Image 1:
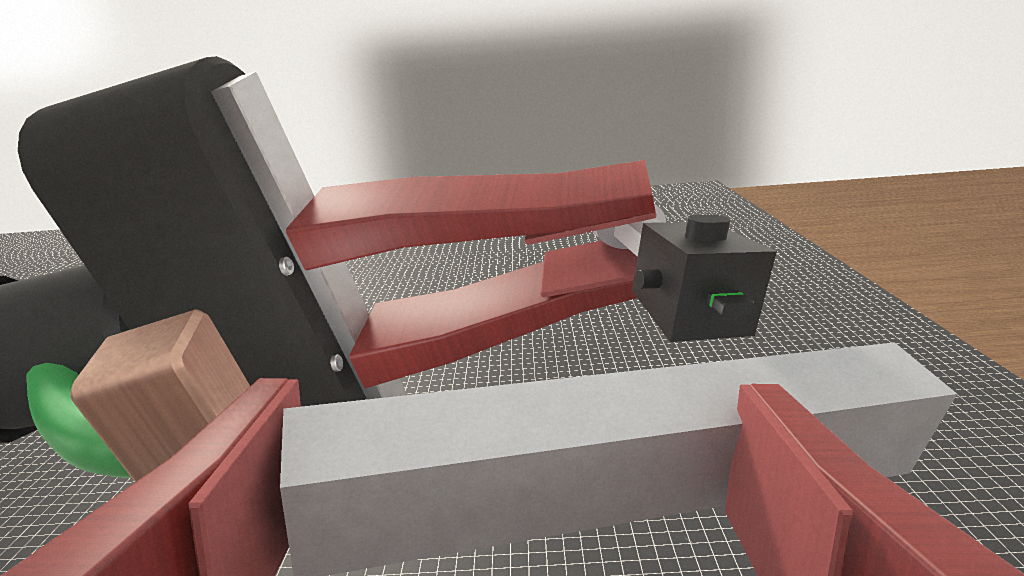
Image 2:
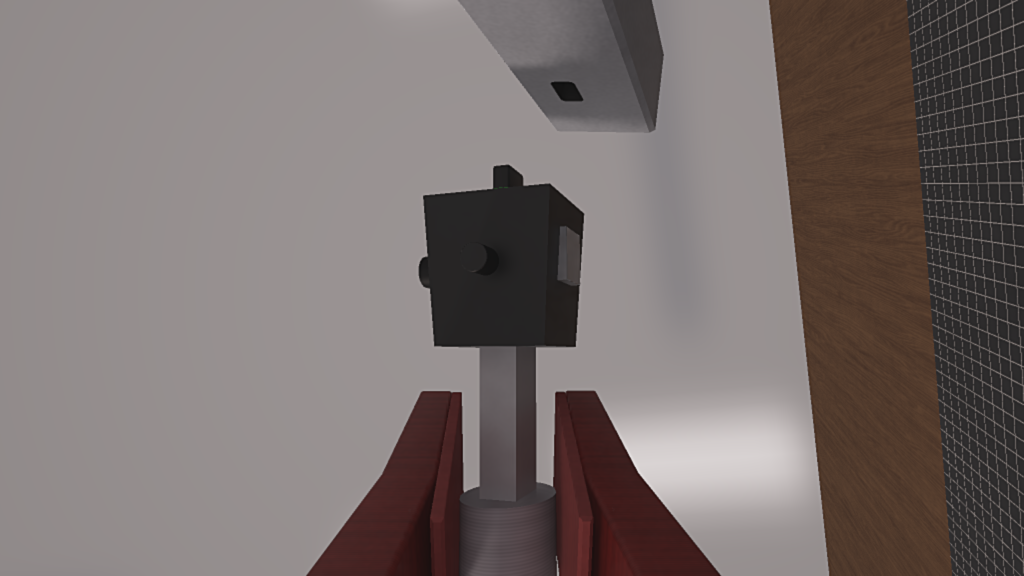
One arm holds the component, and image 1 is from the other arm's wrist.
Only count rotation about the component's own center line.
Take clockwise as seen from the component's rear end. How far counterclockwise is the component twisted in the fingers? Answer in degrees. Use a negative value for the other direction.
+21

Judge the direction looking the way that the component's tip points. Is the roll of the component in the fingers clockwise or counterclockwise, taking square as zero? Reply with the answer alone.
Counterclockwise
